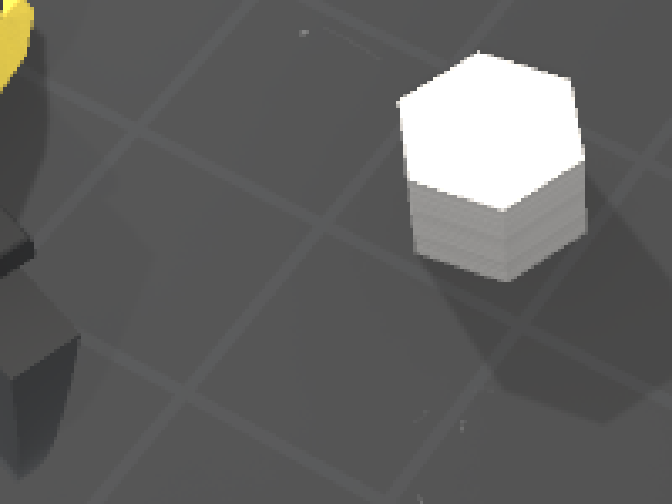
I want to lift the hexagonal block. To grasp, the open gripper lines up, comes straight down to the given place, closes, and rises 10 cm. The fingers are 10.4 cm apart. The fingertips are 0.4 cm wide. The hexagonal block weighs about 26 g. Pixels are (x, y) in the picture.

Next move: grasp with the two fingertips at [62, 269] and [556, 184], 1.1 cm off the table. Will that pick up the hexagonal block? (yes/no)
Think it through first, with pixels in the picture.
Way in: a finger hits the hexagonal block at [576, 146].
Answer: no
